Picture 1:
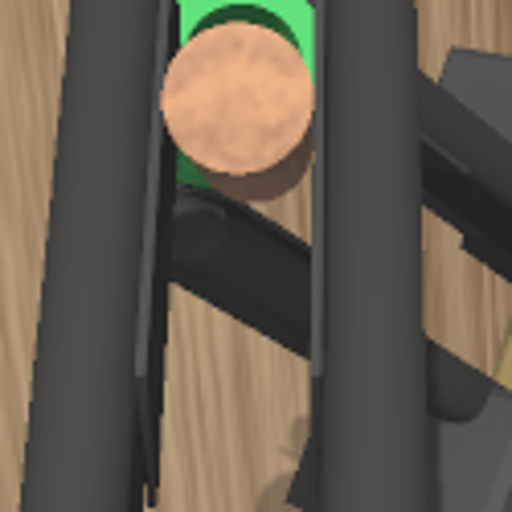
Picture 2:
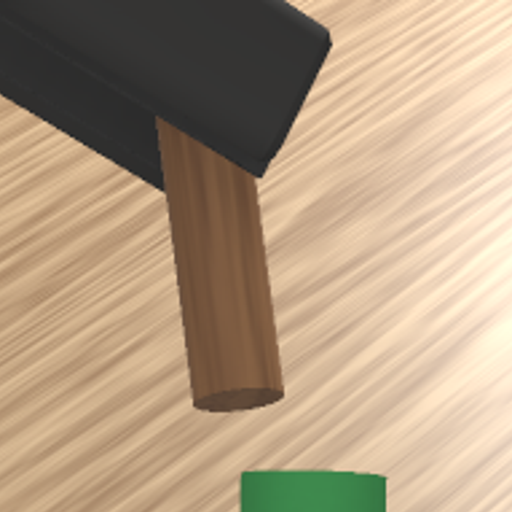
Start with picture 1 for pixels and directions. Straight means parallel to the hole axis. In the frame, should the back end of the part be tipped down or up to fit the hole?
up

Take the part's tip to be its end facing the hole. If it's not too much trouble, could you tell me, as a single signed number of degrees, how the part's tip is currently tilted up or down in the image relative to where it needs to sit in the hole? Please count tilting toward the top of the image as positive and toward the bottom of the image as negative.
+6°

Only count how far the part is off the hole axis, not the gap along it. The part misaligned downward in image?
Yes

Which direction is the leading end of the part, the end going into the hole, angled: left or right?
right

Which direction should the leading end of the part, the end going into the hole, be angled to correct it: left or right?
left
